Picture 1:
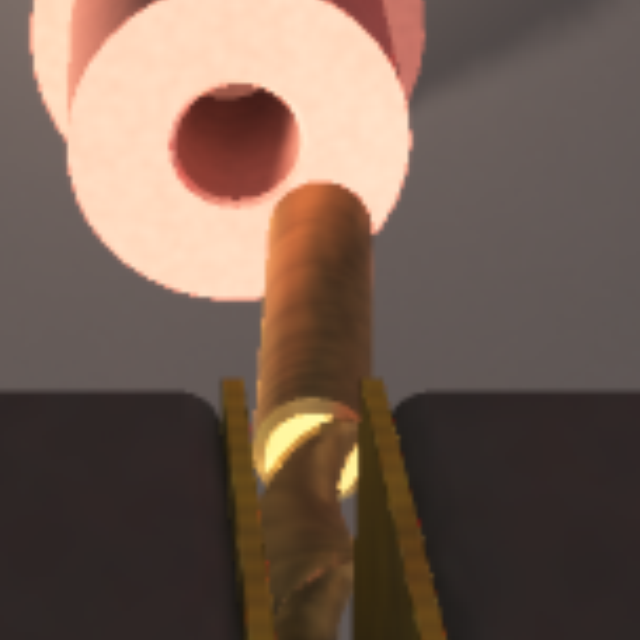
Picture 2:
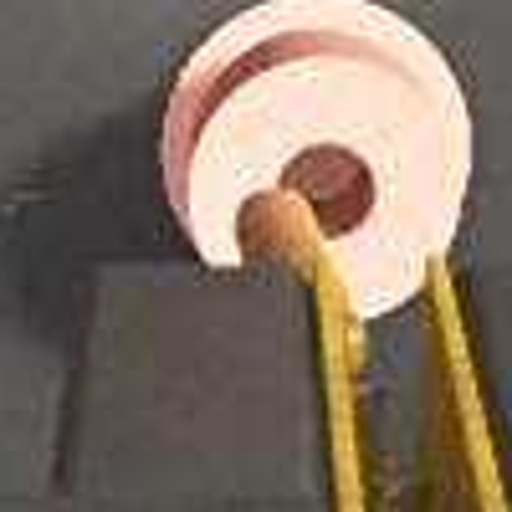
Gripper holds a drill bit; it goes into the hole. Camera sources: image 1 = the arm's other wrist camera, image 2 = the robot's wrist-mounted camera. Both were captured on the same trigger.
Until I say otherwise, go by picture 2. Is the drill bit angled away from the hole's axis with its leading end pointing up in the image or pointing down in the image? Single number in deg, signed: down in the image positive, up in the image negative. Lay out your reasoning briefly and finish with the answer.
Leading end at x=272, y=224
30 mm back along its center line: x=332, y=380
If it were straight, that would be at x=286, y=355
The difference has a component of 26.4 px down in the image
At about 20.65 px/mm, that's 26.4 / 20.65 = 1.3 mm
Its rear end leans asin(1.3 / 30) = 2° that way, so its leading end points up in the image
So: -2
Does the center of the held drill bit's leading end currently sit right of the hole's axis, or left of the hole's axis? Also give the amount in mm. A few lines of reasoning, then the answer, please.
Leading end at x=272, y=224, hole at x=324, y=194
Gap along the axis ≈ 9.5 mm
Pushed straight in, it lands at x=268, y=192
Its miss has a component of 55.7 px left
Scale that way ≈ 16.21 px/mm
Offset = 55.7 / 16.21 = 3.4 mm
So: left, 3.4 mm
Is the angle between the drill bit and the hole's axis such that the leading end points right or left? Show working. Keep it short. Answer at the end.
Leading end at x=272, y=224
30 mm back along its center line: x=332, y=380
If it were straight, that would be at x=286, y=355
The difference has a component of 46.5 px right
At about 21.36 px/mm, that's 46.5 / 21.36 = 2.2 mm
Its rear end leans asin(2.2 / 30) = 4° that way, so its leading end points left
So: left
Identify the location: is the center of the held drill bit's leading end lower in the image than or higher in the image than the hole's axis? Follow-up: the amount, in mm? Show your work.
Leading end at x=272, y=224, hole at x=324, y=194
Gap along the axis ≈ 9.5 mm
Pushed straight in, it lands at x=268, y=192
Its miss has a component of 1.5 px up in the image
Scale that way ≈ 16.0 px/mm
Offset = 1.5 / 16.0 = 0.1 mm
So: higher, 0.1 mm
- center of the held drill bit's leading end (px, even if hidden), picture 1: x=320, y=226
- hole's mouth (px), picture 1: x=238, y=144
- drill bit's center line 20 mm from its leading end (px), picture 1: x=314, y=407
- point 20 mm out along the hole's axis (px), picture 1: x=255, y=322
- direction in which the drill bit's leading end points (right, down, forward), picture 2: [-0.07, -0.33, 0.94]
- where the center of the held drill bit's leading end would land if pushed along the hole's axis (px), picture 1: x=308, y=146
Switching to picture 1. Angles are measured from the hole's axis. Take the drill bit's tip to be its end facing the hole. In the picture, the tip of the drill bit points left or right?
right
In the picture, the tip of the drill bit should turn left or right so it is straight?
left
